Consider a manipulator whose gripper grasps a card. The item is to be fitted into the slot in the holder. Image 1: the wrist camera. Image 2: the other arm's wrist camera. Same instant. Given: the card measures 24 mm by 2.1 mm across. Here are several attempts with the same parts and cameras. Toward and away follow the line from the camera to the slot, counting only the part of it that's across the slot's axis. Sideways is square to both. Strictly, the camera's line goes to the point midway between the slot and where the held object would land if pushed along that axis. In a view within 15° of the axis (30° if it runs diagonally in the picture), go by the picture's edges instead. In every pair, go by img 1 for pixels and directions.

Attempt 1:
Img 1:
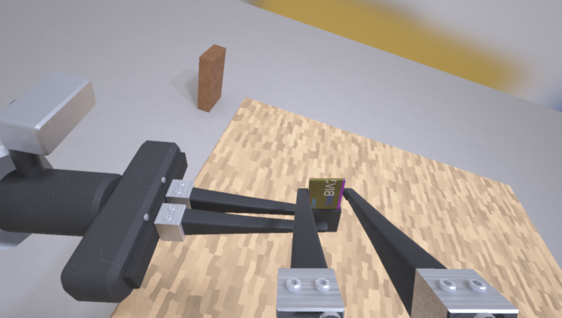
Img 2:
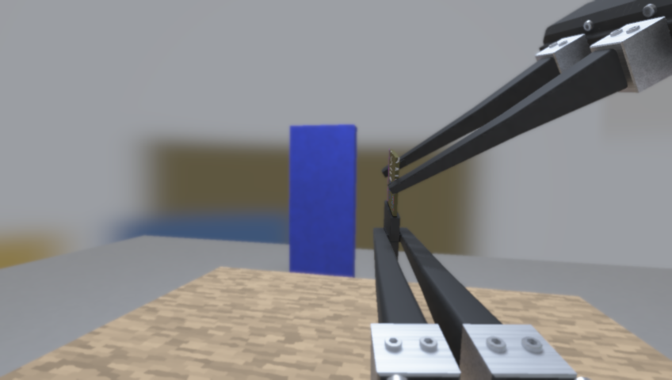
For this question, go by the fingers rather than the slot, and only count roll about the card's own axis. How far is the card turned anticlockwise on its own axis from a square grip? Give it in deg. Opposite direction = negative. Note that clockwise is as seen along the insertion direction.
0
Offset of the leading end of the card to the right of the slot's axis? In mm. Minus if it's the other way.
0.0
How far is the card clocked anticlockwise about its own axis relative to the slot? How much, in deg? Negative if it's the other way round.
0
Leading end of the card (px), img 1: (323, 208)
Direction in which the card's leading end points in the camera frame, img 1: [0.02, 0.73, 0.68]

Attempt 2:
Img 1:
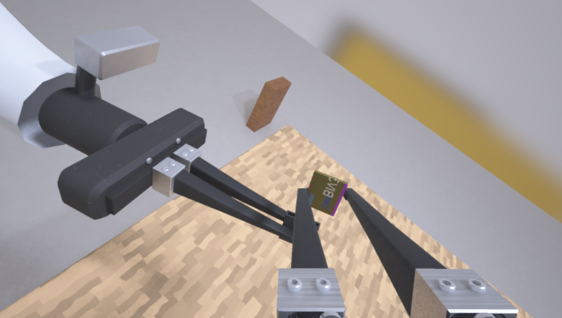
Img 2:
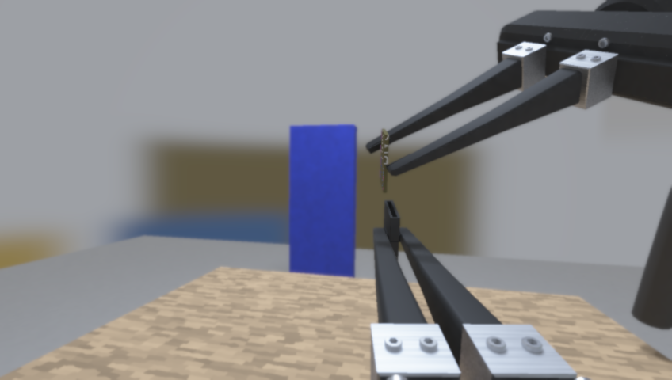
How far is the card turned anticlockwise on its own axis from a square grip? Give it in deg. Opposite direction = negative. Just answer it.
-21
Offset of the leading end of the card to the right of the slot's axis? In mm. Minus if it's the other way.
+8.1
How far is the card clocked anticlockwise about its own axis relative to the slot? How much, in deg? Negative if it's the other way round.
-2
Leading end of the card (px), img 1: (318, 209)
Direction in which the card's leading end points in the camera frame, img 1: [-0.19, 0.80, 0.58]

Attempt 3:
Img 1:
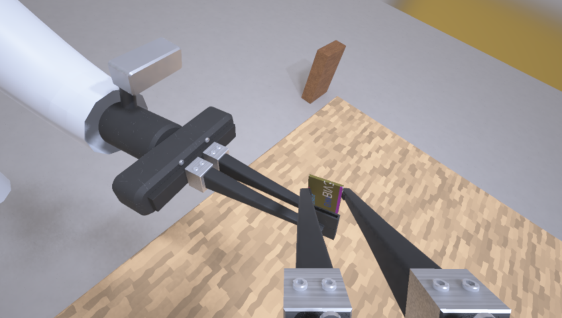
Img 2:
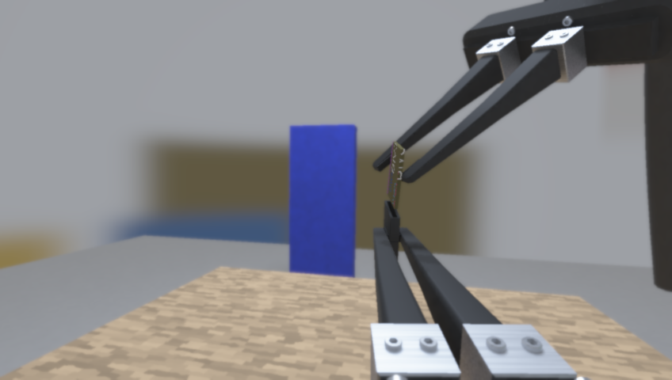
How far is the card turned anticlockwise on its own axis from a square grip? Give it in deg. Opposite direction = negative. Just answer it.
-25
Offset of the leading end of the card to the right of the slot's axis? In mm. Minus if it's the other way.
0.0
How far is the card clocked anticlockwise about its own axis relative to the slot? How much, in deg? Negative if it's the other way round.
+1
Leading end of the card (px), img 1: (322, 207)
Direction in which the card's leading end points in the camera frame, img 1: [0.05, 0.69, 0.72]

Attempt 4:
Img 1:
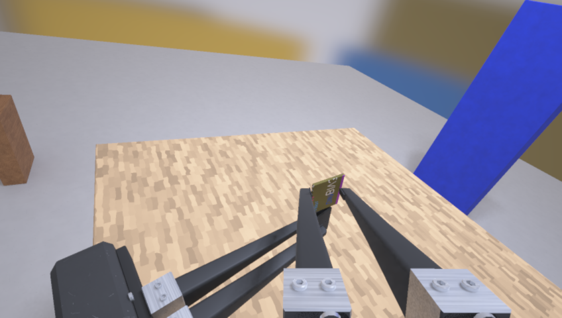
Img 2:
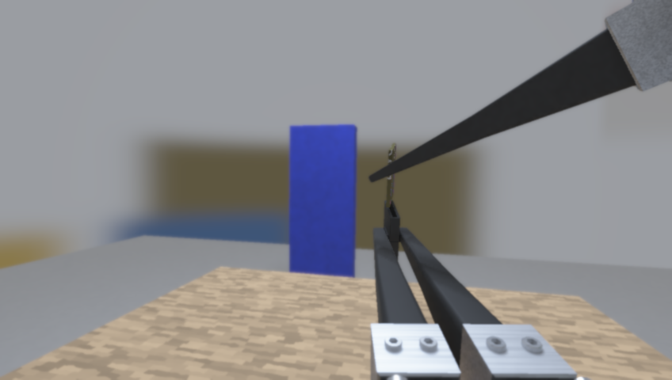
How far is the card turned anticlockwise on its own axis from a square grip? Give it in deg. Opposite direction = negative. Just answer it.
+25
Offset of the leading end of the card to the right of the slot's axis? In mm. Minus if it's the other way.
+3.8
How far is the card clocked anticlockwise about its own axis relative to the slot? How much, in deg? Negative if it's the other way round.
-14
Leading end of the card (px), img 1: (323, 208)
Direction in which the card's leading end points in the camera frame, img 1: [-0.01, 0.73, 0.68]

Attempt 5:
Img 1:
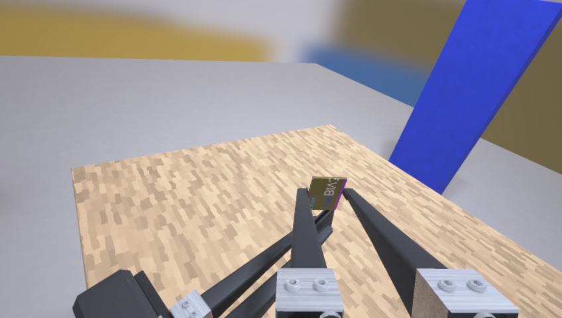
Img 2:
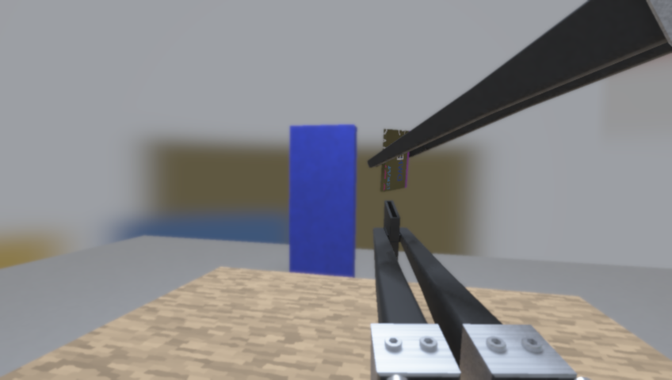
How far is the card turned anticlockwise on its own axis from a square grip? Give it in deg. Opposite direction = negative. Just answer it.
+6
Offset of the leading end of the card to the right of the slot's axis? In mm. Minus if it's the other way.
-2.7
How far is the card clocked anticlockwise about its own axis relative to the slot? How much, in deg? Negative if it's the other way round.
-40
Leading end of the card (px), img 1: (319, 209)
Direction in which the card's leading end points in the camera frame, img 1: [-0.12, 0.78, 0.62]

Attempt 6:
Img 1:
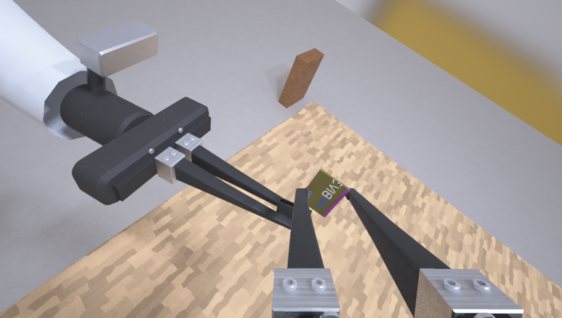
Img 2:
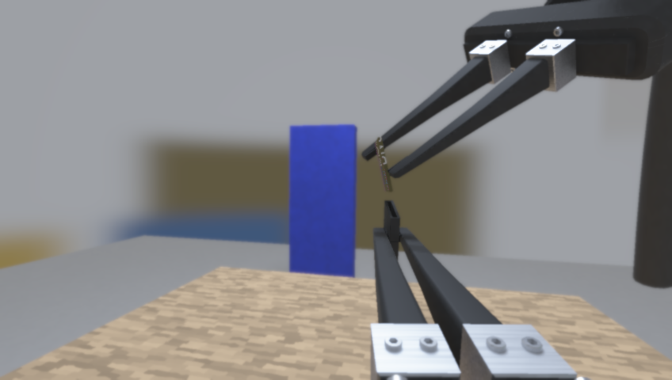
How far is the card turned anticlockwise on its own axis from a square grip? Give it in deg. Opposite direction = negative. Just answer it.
-23
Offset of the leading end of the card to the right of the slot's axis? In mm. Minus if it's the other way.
+12.6
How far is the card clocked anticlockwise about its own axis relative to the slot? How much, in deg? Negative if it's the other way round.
0
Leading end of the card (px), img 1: (311, 207)
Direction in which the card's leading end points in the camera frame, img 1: [-0.44, 0.70, 0.56]
